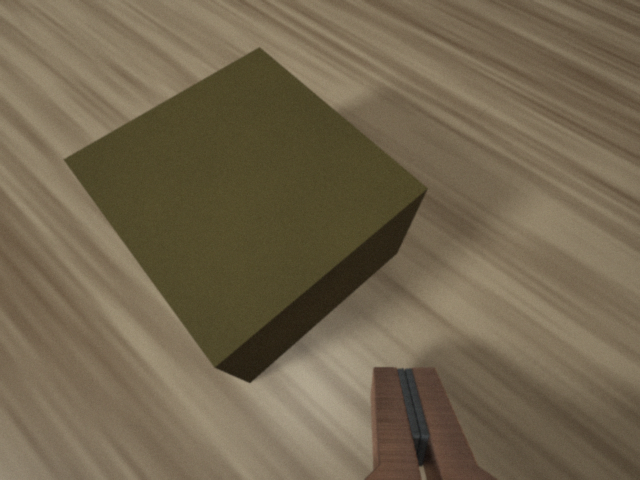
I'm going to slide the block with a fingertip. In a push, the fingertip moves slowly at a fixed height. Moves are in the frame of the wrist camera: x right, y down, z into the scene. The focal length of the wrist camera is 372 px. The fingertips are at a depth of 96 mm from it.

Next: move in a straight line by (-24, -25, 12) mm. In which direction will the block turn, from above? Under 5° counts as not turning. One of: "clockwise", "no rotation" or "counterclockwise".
no rotation

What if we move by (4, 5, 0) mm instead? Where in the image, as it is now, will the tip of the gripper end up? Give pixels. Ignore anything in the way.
(419, 401)

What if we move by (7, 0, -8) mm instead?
(438, 395)
